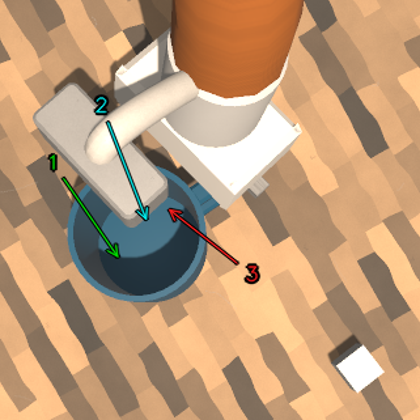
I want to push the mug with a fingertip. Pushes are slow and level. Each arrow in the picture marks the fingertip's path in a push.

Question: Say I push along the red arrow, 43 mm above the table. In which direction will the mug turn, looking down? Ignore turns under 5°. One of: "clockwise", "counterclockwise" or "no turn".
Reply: counterclockwise
